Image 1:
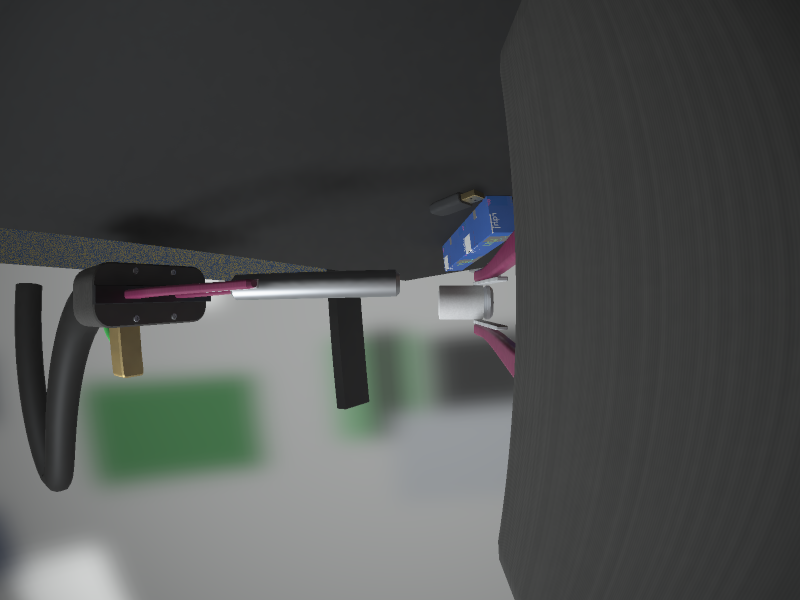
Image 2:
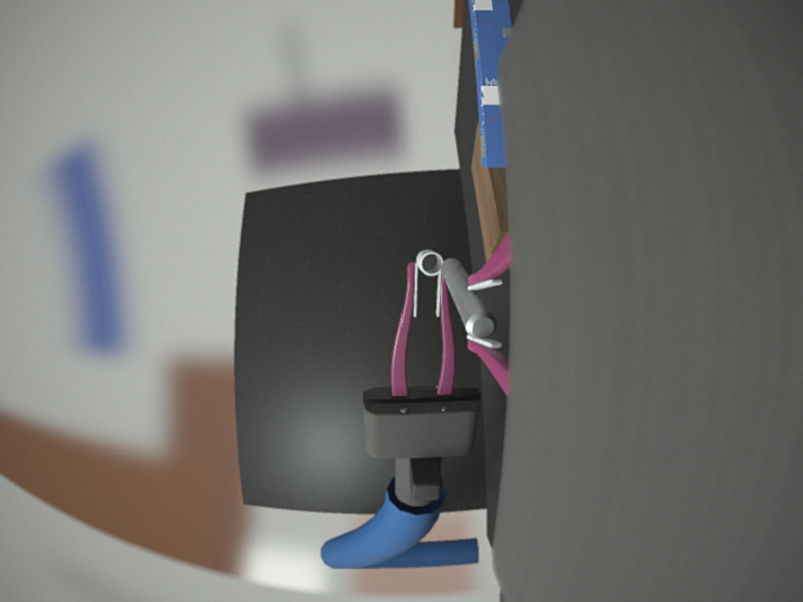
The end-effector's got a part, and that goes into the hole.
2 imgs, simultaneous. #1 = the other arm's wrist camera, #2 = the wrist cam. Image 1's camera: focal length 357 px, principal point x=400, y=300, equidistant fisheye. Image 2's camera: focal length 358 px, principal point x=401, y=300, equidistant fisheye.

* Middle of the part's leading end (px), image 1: x=399, y=283
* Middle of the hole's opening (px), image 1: x=439, y=302
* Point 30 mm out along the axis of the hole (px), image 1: x=379, y=302
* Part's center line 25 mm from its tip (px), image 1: x=349, y=284
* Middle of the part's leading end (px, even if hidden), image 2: x=450, y=267
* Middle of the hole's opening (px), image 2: x=431, y=263
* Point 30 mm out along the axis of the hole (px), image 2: x=438, y=268
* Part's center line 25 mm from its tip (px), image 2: x=457, y=279
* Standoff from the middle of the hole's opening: 19.7 mm
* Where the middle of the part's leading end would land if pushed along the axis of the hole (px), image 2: x=445, y=264
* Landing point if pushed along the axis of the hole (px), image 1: x=439, y=282

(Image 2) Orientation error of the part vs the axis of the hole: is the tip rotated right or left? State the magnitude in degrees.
1° right

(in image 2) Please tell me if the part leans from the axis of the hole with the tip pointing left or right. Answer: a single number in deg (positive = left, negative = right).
-1

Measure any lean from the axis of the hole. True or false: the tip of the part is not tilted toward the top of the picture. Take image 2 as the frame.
False

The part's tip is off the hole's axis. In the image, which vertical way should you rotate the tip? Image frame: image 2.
Down

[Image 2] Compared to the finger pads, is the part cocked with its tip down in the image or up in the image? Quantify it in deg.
24° up

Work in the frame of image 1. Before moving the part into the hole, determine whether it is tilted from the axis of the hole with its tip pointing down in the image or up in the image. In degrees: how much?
1° up
